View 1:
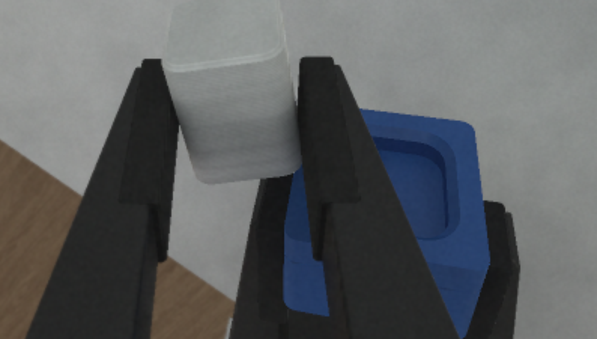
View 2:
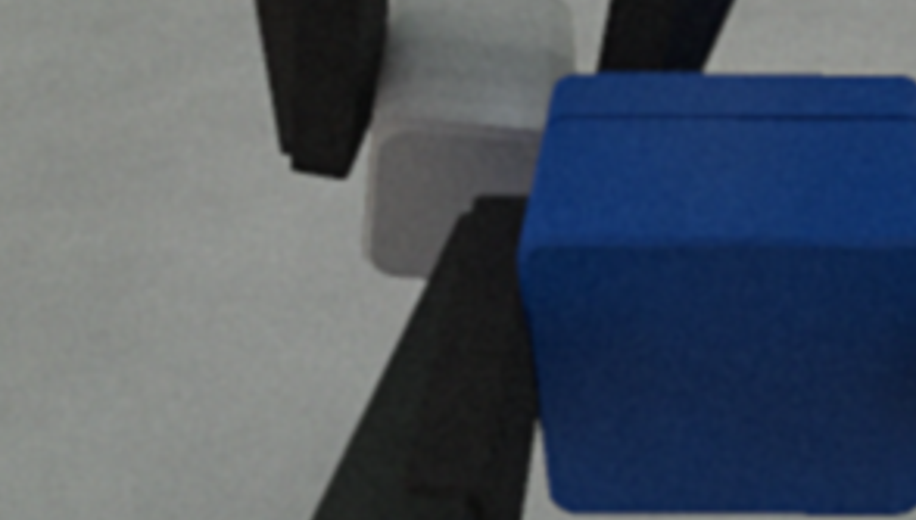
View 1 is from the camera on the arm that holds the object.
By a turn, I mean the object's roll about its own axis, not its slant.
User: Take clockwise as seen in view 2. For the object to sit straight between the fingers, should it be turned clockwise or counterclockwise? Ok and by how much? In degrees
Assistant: 0°
